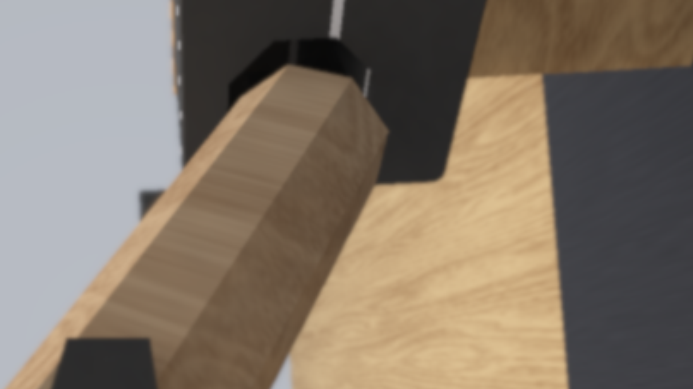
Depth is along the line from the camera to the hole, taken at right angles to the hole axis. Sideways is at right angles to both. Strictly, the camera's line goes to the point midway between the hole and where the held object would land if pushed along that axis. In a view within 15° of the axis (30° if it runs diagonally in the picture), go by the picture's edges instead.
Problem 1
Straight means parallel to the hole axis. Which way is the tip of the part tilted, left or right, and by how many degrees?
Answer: Right, 24 degrees
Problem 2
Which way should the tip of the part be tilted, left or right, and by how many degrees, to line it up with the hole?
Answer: Left, 24 degrees
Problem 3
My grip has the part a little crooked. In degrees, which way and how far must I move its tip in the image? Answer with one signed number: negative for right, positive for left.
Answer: 24°
